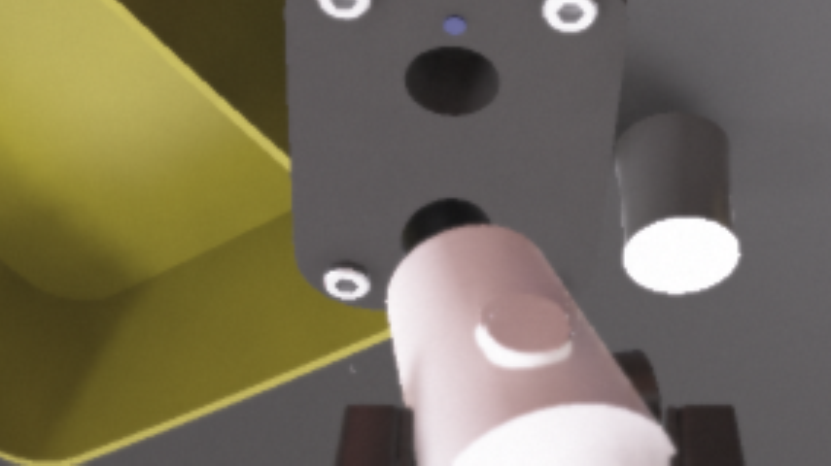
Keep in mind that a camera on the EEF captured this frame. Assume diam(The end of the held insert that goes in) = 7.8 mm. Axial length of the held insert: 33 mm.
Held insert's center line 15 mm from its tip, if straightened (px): [437, 373]

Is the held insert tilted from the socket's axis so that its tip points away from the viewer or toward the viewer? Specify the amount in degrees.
14° away

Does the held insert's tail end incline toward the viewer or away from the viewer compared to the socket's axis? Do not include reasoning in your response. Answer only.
Toward
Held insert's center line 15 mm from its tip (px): [488, 341]

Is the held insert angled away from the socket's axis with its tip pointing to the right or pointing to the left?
Left

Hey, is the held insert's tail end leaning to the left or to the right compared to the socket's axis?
Right
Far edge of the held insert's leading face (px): [445, 270]

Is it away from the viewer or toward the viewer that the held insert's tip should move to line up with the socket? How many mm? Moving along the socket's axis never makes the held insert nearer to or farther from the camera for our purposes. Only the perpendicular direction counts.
0.2 mm toward
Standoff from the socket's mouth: 19.1 mm
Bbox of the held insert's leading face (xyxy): [400, 196, 490, 271]
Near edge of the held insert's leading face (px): [444, 196]
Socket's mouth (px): [452, 81]
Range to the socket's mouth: 15.5 cm
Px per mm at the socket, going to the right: 10.8
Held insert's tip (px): [445, 234]
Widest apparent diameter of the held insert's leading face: 92 px
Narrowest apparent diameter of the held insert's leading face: 72 px
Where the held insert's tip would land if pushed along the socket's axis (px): [454, 83]
